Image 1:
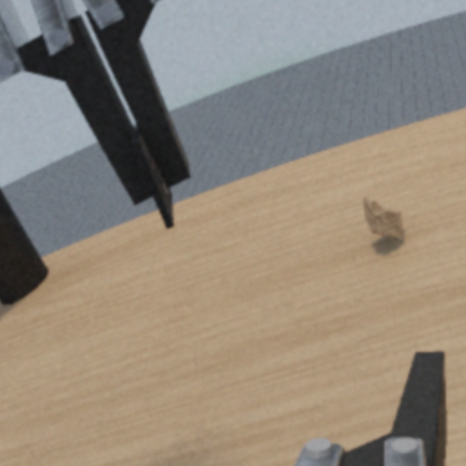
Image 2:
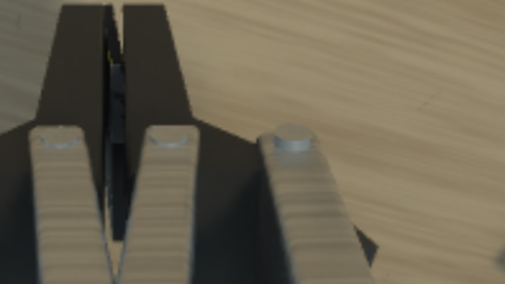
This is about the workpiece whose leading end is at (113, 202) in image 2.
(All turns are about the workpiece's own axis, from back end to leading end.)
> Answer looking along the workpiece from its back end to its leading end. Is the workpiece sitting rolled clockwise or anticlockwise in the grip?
Anticlockwise
